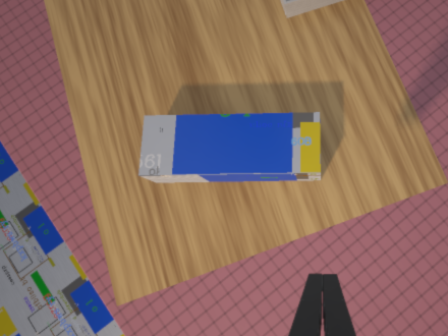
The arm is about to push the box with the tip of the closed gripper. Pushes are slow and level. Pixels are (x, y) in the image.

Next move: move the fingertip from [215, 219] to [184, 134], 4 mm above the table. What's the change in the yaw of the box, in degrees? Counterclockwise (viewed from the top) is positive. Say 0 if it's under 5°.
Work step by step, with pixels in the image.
In the image, it goes mostly up.
The center of mass is at [234, 148]. Projected to the push's height, it's at [237, 152].
The push's line passes left of the center of mass.
Pushing up, left of the center of mass, turns it clockwise.
Answer: -32
